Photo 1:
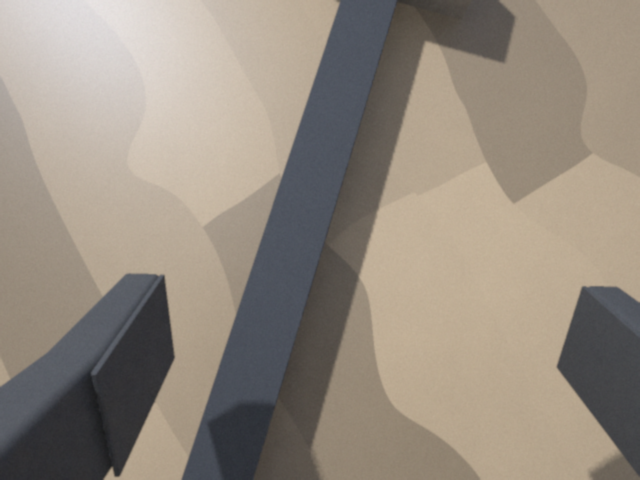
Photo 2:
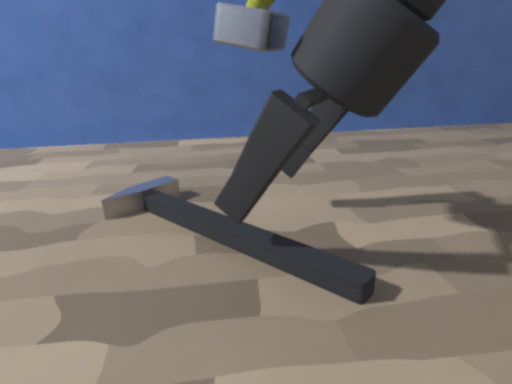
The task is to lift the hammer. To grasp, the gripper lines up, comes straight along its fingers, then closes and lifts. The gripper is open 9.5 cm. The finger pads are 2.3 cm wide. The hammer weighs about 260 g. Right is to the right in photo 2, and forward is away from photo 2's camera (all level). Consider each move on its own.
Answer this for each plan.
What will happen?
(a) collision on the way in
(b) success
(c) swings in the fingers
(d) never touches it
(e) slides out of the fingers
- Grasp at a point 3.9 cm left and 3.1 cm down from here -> c
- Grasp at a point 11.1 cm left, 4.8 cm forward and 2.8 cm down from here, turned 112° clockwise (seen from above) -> b
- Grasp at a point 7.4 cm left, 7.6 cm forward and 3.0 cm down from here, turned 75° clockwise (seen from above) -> a
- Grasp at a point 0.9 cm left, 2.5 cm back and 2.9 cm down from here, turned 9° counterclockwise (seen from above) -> c
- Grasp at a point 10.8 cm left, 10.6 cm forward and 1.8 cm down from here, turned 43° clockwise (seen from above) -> e
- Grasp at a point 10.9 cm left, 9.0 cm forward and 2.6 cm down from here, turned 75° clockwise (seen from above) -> b
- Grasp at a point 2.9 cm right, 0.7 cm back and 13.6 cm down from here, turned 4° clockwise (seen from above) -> a
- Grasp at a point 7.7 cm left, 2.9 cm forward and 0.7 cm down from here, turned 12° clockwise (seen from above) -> d
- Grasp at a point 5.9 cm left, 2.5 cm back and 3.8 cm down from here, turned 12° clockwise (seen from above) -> a
